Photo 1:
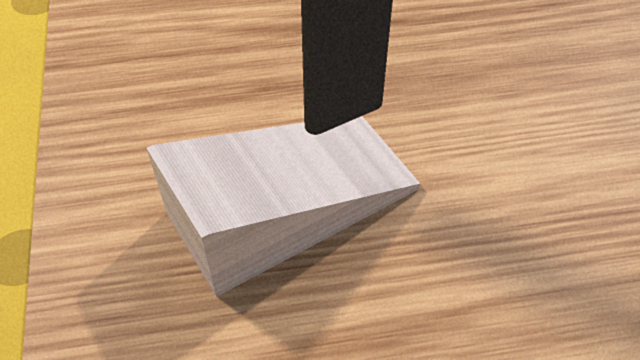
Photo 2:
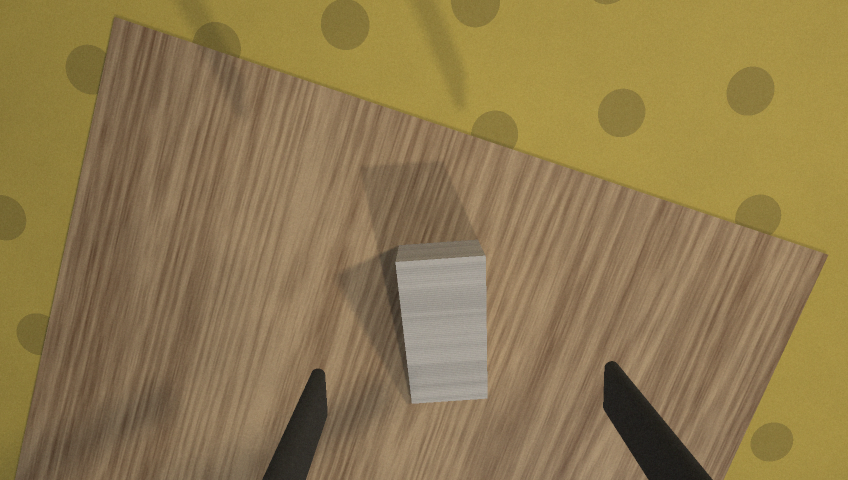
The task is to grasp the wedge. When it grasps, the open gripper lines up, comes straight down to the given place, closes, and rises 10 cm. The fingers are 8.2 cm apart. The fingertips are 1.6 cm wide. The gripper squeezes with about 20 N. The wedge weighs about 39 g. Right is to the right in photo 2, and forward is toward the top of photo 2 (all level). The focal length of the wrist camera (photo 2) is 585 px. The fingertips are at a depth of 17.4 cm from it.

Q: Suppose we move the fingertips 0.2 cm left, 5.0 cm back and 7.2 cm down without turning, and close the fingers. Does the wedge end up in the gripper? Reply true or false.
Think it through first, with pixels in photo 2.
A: Open fingertips: [352, 426] and [540, 421]
Their height above the table: 1.1 cm
Way in: clear.
Between the pads: nothing. They close 0.8 cm short of it.
Answer: false

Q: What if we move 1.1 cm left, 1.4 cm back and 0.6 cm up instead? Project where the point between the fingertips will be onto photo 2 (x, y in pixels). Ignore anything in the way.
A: [427, 441]

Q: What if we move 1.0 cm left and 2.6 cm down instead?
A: [431, 356]

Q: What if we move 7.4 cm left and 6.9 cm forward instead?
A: [199, 156]
